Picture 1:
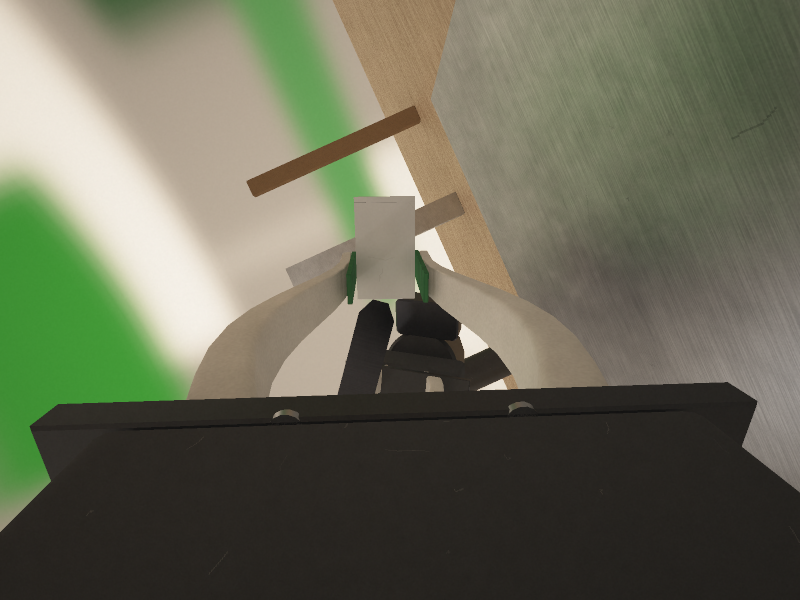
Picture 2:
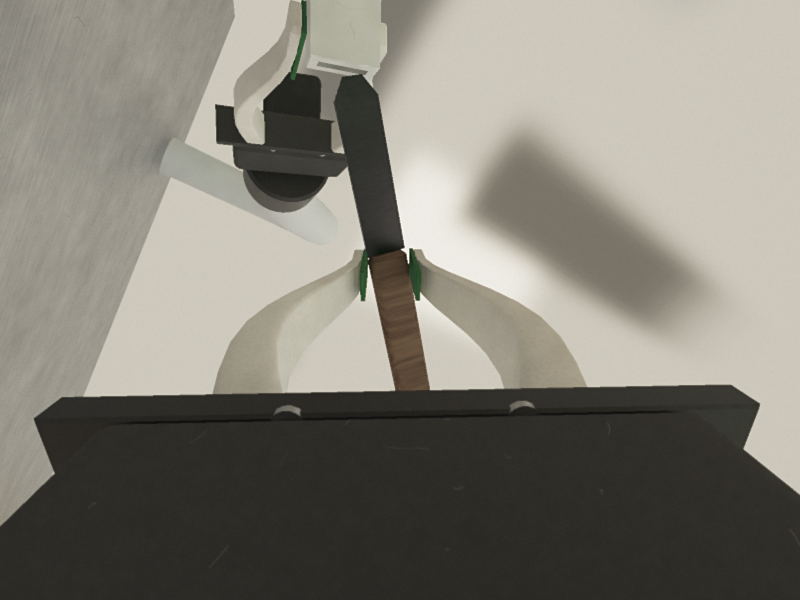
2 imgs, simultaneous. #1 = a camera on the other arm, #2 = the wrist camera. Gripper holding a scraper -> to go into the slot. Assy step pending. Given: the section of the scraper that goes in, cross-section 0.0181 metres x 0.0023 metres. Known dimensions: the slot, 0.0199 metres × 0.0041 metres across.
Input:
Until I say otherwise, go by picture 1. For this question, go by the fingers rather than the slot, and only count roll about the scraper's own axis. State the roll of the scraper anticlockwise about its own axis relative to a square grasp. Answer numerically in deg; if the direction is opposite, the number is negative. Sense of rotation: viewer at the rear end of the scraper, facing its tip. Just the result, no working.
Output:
-17
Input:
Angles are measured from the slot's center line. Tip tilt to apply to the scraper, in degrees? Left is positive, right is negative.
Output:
+16°
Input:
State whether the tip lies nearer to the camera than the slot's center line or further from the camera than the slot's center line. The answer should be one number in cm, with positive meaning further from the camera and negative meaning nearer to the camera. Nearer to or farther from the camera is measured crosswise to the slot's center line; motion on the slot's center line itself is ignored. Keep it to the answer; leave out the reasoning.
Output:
0.4
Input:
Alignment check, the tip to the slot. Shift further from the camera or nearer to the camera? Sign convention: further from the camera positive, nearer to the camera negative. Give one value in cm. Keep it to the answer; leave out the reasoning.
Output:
-0.4
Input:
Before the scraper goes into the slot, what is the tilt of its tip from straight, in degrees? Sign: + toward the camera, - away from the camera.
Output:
-9°
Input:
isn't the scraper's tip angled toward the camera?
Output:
no
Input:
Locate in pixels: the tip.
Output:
[380, 301]
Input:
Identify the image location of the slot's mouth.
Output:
[386, 296]
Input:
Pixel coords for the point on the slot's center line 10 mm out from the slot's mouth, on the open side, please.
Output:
[386, 315]
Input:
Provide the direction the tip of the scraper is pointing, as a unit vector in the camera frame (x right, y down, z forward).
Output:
[0.26, -0.96, -0.08]
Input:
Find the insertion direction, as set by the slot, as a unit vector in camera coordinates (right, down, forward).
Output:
[-0.02, -0.97, -0.24]
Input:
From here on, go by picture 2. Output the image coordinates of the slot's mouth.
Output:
[342, 68]
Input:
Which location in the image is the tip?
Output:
[351, 75]
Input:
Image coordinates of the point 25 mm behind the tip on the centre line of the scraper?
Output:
[364, 143]
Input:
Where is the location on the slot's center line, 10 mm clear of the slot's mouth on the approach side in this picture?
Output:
[342, 95]
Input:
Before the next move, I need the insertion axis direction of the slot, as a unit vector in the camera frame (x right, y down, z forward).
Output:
[0.03, -0.99, -0.13]
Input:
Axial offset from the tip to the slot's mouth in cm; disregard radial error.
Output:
0.3 cm
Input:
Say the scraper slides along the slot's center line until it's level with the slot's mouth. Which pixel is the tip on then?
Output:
[351, 66]
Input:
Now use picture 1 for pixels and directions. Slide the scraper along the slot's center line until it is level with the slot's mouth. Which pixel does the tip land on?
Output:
[380, 294]
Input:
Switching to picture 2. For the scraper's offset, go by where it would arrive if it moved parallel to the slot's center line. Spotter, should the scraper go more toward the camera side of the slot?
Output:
No
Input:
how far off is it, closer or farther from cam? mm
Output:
closer, 3 mm
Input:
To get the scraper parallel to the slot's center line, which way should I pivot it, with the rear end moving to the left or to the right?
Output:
Left
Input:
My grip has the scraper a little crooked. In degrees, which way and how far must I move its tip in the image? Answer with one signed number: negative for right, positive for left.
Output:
-13°
